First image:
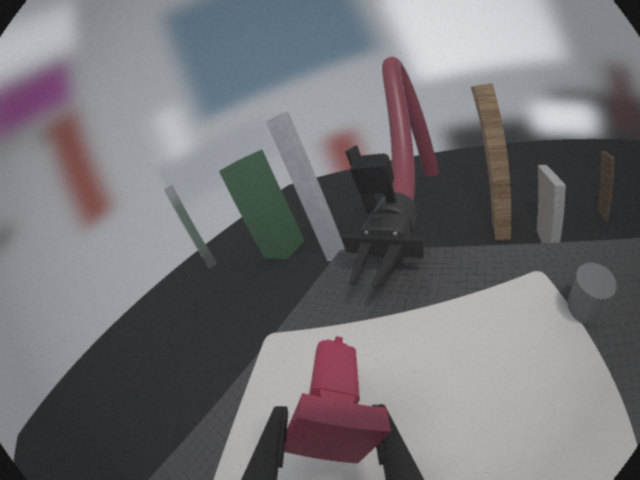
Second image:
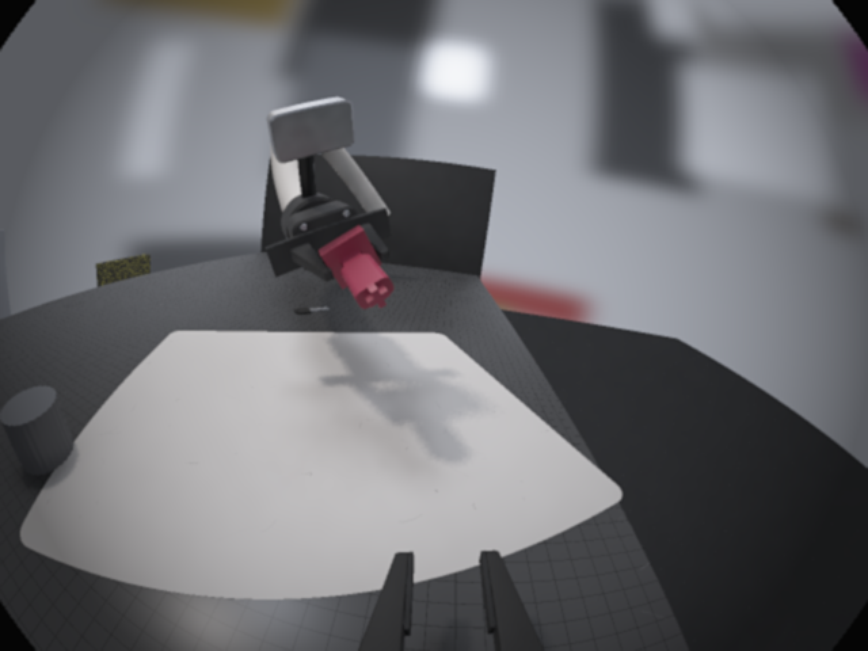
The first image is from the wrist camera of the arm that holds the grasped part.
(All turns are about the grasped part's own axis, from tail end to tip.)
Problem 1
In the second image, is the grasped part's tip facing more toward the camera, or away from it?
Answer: toward
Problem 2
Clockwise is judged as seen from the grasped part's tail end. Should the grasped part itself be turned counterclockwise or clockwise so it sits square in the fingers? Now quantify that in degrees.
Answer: 16° counterclockwise
